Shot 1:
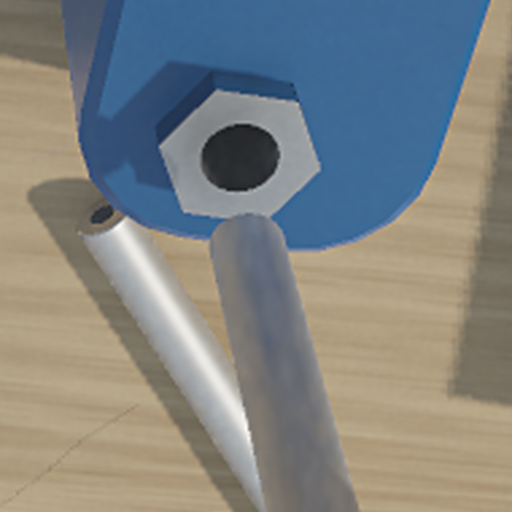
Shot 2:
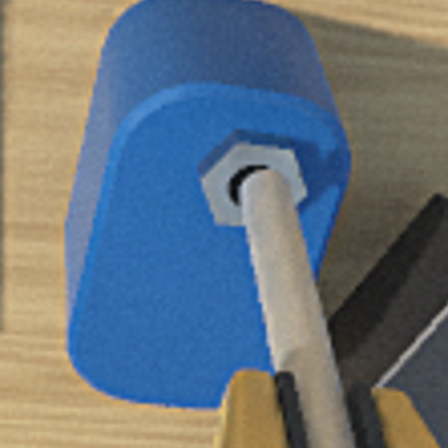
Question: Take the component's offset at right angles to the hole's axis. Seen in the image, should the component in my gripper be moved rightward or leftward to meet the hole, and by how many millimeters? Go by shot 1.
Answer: Rightward, 1.3 mm

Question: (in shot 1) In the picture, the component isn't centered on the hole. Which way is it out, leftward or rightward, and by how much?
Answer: Leftward, 1.3 mm

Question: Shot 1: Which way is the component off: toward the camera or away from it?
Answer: Away from the camera, 3.9 mm.
